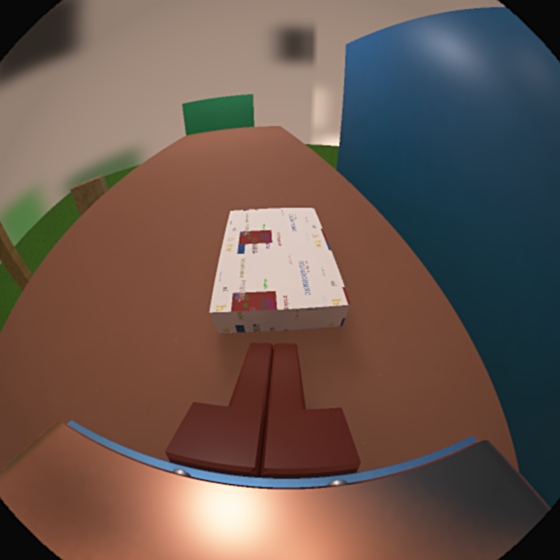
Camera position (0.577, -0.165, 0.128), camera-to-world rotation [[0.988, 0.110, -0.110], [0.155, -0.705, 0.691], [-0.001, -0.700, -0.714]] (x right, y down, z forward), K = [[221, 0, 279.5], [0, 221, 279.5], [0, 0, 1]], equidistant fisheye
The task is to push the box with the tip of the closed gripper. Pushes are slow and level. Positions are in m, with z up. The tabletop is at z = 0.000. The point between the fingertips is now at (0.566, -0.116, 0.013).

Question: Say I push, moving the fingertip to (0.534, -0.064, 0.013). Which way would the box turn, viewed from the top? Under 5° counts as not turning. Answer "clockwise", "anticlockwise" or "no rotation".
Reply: clockwise
